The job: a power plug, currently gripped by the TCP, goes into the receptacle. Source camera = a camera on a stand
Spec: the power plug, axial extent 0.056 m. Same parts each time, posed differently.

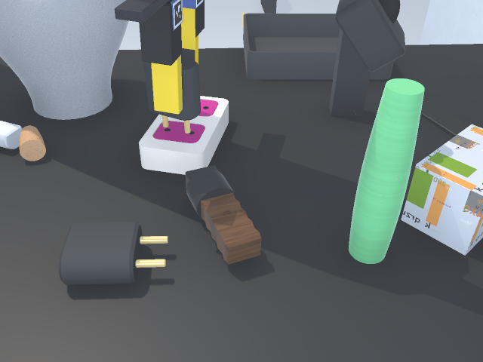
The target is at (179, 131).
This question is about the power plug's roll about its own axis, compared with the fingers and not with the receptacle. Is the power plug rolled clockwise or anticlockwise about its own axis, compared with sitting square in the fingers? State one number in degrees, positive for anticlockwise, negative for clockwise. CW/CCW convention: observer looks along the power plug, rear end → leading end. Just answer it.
-10.6
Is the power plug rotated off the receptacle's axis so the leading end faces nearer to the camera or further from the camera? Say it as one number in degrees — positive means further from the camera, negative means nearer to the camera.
3.4
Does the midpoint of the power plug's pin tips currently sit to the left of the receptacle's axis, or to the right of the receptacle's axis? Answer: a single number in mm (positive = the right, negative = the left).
-1.9
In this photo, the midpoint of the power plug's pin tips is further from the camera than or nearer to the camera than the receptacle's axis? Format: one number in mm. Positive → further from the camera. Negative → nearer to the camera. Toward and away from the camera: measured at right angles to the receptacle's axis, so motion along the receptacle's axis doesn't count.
0.5
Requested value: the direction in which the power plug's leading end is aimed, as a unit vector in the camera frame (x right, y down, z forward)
[-0.01, 0.77, 0.64]

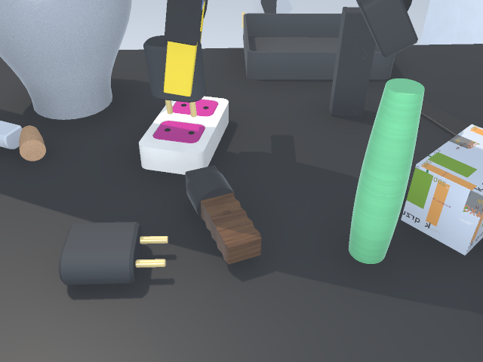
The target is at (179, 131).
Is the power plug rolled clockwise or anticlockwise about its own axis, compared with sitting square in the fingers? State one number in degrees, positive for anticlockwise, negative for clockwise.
-15.2
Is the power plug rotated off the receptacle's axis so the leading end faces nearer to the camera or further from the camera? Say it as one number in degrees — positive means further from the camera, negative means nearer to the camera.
1.3
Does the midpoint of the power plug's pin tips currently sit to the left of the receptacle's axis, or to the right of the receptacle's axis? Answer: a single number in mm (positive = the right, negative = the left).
2.8
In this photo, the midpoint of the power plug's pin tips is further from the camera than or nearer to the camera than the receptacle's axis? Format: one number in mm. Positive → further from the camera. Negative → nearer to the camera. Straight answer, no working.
-2.3
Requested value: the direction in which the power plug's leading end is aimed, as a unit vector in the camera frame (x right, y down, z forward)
[0.05, 0.78, 0.62]

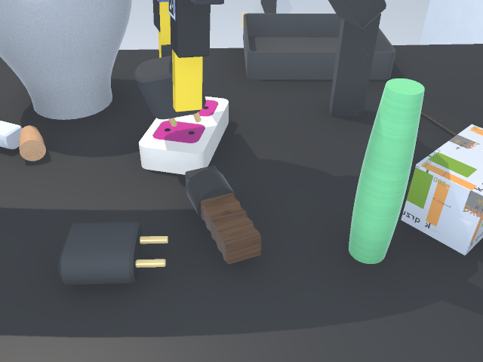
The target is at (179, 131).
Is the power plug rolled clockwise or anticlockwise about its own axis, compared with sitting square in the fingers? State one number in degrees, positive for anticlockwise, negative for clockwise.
-21.8
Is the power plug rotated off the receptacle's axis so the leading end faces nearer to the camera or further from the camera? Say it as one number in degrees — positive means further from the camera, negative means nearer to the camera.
15.6
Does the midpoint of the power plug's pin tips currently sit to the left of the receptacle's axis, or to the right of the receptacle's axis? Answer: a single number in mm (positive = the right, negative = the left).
5.8
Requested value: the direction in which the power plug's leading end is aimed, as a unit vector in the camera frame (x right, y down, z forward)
[0.21, 0.58, 0.79]

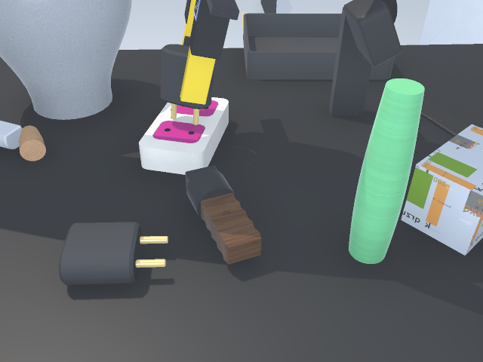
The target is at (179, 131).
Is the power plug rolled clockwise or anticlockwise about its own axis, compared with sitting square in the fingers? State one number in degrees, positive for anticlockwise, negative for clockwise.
-29.1
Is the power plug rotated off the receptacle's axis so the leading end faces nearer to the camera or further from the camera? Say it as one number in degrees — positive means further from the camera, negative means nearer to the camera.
-5.1
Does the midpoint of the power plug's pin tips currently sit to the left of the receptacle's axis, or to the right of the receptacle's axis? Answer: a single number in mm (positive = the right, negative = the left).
4.4
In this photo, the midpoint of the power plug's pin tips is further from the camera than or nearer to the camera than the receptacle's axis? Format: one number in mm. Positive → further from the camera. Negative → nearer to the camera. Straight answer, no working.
12.6
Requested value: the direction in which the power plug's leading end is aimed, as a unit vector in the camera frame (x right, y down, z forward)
[-0.11, 0.85, 0.51]

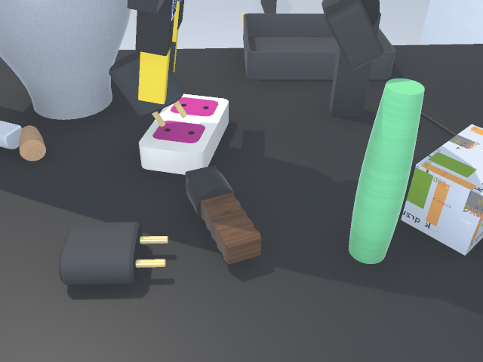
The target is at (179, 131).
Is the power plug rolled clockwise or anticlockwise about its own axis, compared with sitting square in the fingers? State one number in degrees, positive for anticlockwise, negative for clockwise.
-0.5
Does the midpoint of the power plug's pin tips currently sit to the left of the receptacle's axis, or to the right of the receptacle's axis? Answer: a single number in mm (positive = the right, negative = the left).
-3.4
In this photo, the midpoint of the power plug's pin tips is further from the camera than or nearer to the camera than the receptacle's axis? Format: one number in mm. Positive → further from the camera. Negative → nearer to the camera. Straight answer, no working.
1.9
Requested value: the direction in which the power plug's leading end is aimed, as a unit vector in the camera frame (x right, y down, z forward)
[0.45, 0.71, 0.54]

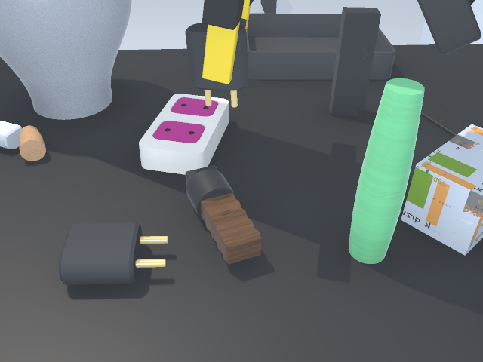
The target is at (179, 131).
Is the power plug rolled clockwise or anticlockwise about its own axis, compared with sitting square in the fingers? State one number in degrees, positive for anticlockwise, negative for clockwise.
0.0
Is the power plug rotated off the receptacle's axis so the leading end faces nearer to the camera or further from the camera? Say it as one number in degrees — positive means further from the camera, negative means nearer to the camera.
-0.9
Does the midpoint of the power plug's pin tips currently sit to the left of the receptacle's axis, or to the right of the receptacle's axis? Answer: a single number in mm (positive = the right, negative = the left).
31.8
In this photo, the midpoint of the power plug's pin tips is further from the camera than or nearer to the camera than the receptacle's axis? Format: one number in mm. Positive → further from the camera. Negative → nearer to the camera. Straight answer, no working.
-12.0
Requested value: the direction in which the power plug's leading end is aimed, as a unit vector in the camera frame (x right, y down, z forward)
[0.05, 0.81, 0.59]

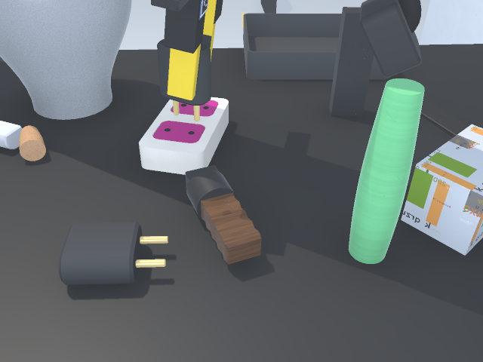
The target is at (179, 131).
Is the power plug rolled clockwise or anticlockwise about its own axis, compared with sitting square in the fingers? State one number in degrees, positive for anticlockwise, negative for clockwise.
-18.1
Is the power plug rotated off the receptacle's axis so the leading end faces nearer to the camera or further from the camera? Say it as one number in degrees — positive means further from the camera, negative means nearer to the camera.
-1.9
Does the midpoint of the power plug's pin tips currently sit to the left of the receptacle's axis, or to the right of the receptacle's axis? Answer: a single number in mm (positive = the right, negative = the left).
6.2
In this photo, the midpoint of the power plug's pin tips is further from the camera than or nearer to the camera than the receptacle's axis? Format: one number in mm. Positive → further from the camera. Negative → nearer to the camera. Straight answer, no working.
4.2
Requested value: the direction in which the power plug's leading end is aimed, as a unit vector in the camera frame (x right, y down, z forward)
[-0.02, 0.82, 0.57]
